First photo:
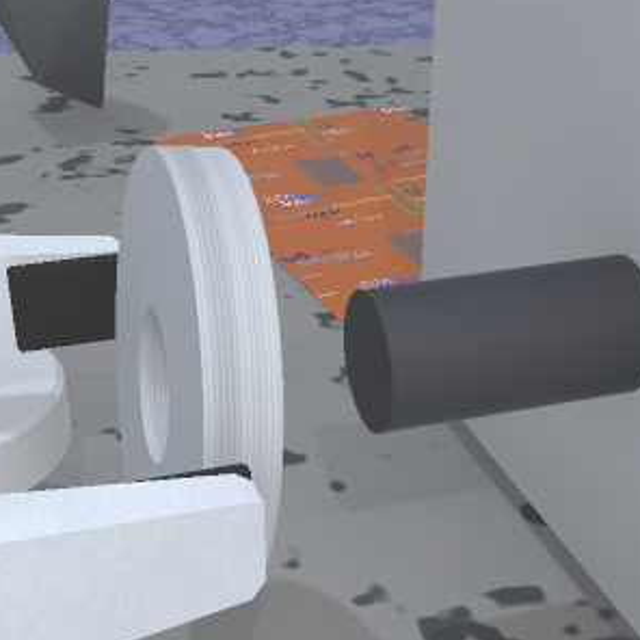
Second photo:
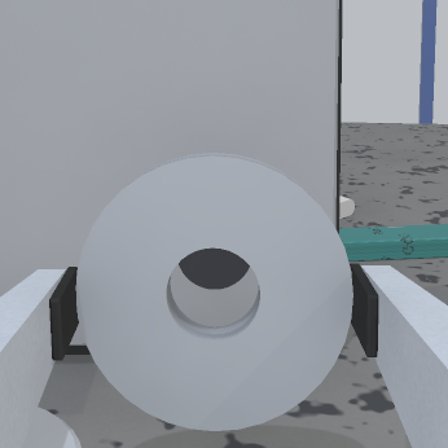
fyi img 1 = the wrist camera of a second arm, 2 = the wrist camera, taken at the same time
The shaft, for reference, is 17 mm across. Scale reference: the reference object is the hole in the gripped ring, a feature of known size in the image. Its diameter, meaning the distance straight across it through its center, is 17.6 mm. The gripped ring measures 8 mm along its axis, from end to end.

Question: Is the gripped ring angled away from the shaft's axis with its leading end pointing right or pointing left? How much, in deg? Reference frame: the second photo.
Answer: Right, 2 deg

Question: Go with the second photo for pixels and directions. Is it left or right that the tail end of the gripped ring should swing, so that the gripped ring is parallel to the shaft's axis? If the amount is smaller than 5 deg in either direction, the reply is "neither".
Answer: neither

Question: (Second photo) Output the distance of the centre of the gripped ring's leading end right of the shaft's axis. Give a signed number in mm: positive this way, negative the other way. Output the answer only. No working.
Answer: -0.2

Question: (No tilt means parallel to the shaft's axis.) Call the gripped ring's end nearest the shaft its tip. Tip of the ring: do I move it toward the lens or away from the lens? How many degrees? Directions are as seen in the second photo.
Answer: Toward the lens, 6°

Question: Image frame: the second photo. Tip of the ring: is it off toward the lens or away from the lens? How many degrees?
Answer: Away from the lens, 6°
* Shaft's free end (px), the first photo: (367,362)
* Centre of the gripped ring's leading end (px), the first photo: (223,383)
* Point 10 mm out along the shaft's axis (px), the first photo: (285,374)
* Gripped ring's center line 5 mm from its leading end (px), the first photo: (180,385)
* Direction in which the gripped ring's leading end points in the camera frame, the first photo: [0.96, -0.07, 0.28]
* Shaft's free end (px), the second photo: (214,253)
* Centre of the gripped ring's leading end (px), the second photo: (214,282)
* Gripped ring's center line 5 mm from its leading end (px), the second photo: (213,290)
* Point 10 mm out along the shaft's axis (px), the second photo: (214,269)
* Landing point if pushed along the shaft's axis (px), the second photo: (213,253)
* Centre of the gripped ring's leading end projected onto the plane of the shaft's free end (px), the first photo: (366,361)
